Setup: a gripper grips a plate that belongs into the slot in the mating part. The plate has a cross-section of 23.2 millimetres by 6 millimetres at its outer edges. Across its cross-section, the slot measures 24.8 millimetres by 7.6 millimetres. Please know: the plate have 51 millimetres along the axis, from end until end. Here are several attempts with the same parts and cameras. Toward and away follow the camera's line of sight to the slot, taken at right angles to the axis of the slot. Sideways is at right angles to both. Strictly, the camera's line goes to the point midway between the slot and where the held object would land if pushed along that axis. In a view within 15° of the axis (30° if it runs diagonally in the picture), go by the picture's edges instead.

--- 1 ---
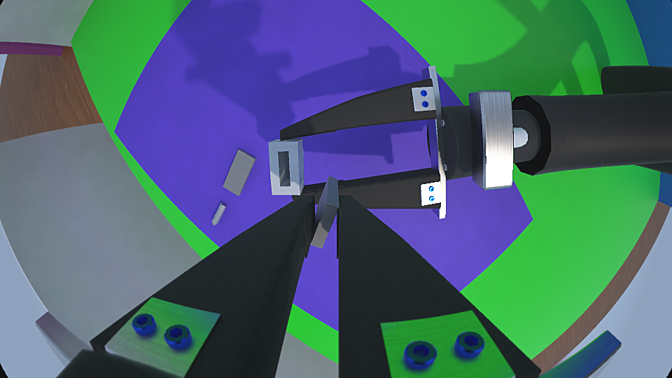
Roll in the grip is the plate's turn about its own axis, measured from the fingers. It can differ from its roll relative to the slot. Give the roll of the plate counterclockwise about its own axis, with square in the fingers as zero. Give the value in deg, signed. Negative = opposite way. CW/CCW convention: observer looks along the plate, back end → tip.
-21

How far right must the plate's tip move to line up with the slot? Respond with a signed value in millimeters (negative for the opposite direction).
-33

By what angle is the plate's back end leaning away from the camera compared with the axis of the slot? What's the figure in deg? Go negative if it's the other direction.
-1

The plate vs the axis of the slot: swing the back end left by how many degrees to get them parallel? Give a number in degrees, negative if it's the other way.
1

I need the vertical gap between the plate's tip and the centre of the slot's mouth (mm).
8

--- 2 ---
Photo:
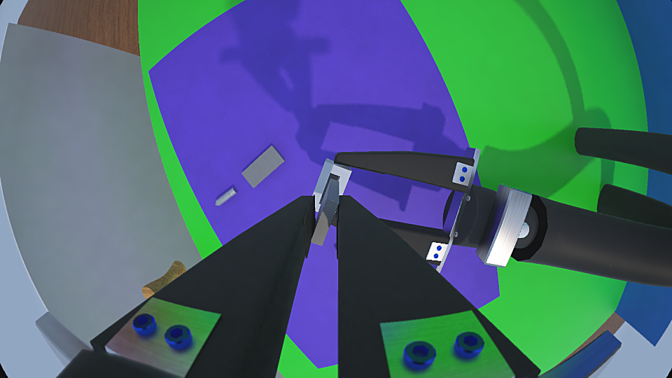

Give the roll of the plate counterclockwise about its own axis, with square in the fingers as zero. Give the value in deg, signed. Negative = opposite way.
-21

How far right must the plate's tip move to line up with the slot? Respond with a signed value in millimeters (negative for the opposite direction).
0

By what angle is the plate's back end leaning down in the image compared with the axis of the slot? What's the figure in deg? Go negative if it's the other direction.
0

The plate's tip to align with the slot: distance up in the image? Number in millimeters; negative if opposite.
0

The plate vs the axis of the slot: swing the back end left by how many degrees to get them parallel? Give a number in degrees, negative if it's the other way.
0

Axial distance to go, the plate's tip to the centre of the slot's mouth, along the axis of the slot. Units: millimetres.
Can't tell exactly when looking along the axis: probably 12 to 31 mm. A side view would settle it.

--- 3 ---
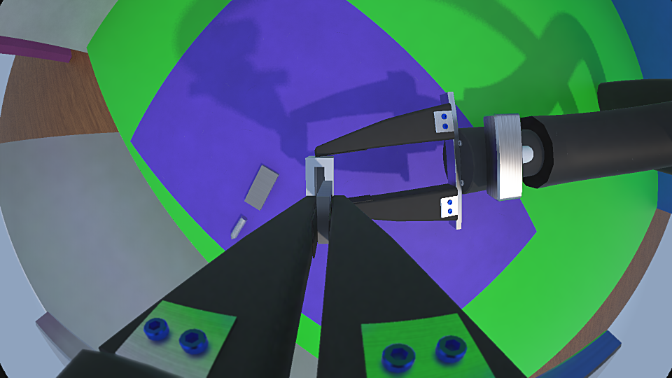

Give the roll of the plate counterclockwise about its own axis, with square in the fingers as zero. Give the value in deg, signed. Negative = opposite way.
0

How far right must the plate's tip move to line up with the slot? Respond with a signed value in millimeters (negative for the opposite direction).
-7

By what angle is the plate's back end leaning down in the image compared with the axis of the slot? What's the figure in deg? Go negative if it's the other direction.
-2

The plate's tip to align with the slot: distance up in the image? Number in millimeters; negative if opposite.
6

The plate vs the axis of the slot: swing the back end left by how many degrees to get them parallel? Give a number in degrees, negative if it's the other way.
0

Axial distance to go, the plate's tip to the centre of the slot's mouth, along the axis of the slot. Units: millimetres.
Can't tell exactly when looking along the axis: probably 14 to 33 mm. A side view would settle it.

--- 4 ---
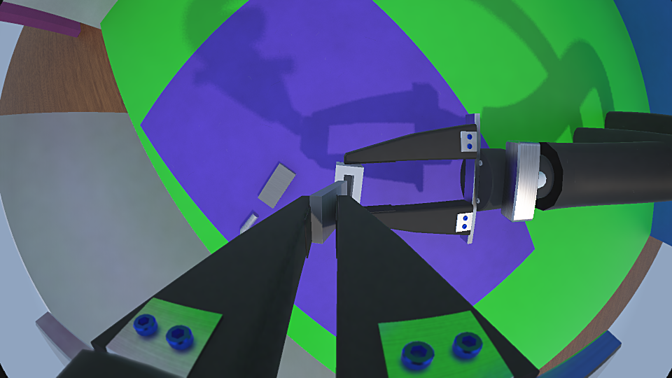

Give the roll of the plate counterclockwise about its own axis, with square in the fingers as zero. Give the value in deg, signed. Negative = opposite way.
0

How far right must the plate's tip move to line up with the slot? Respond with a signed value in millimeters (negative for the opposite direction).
4

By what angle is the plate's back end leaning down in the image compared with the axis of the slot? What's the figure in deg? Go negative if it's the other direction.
-3

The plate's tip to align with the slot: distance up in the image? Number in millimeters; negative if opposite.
0

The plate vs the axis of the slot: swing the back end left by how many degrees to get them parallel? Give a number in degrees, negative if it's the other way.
-15

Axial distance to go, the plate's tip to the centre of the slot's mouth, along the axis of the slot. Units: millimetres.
Can't tell exactly when looking along the axis: probably 16 to 35 mm. A side view would settle it.

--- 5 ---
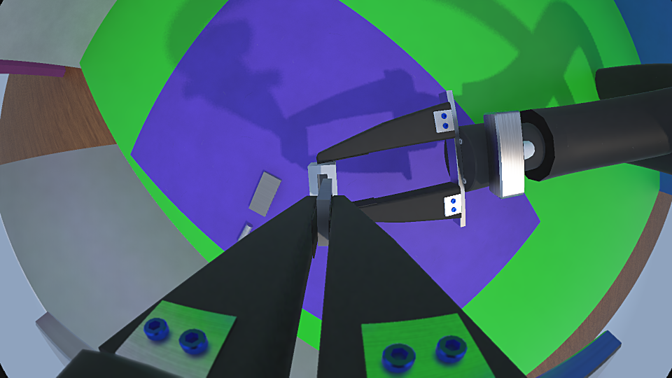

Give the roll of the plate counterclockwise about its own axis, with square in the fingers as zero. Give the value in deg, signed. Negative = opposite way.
0

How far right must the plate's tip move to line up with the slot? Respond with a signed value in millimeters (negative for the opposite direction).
-4

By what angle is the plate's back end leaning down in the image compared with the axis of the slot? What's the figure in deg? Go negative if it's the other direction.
0

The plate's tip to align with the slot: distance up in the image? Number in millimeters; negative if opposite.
-1

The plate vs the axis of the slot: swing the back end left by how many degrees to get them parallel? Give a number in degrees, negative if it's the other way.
0

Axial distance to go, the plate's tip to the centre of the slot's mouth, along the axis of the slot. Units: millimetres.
Can't tell exactly when looking along the axis: probably 14 to 33 mm. A side view would settle it.

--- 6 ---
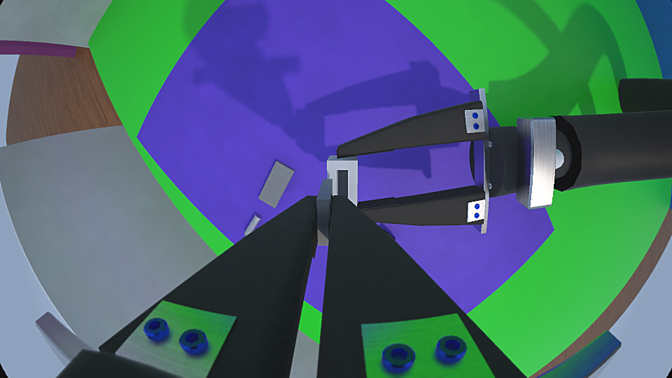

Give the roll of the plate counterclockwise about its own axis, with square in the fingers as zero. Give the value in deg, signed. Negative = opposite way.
0

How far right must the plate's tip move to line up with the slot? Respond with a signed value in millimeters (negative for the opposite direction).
8

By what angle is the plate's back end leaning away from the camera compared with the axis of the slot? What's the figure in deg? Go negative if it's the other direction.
-4

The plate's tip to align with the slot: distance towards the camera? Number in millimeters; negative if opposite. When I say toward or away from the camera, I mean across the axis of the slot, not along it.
6

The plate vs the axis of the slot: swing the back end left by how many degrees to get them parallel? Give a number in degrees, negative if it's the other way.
2

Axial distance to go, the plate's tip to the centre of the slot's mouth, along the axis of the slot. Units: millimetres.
Can't tell exactly from this far: probably 2 to 19 mm. A closer look would help.

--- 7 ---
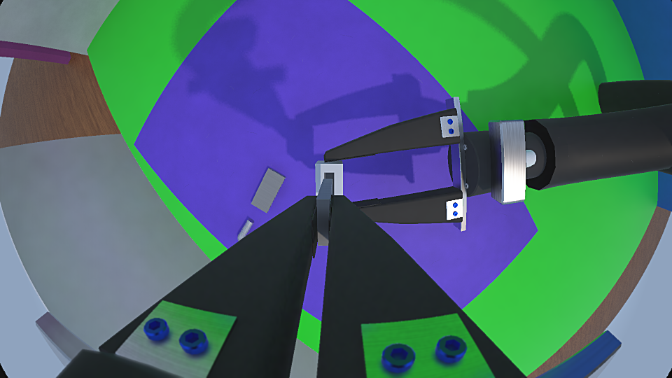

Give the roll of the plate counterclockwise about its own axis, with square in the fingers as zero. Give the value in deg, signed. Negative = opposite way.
0

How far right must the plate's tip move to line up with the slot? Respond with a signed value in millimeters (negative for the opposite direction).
0

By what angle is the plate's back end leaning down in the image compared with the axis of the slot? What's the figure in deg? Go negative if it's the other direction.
0

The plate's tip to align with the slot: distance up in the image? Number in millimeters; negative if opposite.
0

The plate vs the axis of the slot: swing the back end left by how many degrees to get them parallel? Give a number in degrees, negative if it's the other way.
0

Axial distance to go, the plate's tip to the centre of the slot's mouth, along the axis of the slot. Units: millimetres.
Can't tell exactly when looking along the axis: probably 17 to 36 mm. A side view would settle it.

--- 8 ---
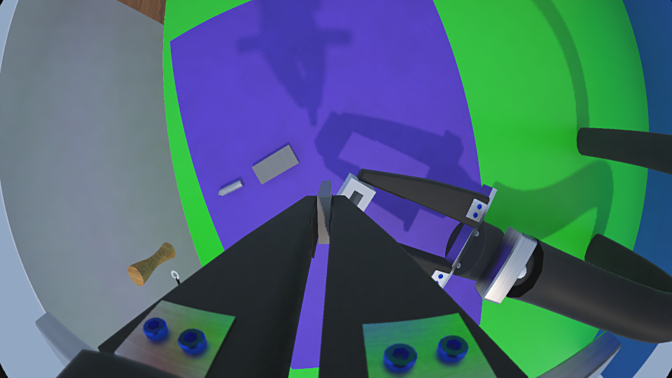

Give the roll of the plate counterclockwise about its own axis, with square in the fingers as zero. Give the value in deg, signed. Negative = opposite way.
0

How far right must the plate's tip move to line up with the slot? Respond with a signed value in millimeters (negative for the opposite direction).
16

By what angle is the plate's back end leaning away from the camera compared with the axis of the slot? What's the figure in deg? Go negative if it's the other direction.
-3

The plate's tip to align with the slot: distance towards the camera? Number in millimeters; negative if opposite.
-10

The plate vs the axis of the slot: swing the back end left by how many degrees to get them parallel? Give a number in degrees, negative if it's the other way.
1

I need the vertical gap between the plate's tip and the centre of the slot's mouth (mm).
10
